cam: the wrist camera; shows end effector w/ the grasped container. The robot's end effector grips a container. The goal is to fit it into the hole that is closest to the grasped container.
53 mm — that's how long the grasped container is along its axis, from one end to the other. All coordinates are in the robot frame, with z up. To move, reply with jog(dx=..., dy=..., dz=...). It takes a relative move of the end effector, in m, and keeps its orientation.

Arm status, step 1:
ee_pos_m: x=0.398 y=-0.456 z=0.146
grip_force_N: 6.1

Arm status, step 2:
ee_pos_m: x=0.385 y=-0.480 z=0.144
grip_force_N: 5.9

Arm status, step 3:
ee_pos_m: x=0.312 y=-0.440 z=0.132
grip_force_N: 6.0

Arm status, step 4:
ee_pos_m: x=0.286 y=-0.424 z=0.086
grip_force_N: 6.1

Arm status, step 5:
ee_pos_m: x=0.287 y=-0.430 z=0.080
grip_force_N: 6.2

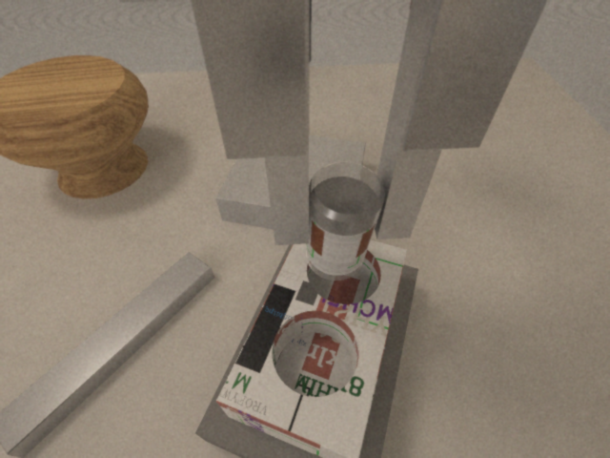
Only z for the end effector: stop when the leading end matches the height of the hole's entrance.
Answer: jog(dx=0.000, dy=0.000, dz=-0.005)

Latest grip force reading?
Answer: 6.2 N

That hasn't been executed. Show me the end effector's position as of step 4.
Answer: x=0.286 y=-0.424 z=0.086

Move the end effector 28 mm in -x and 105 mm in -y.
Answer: jog(dx=-0.028, dy=-0.105, dz=0.000)
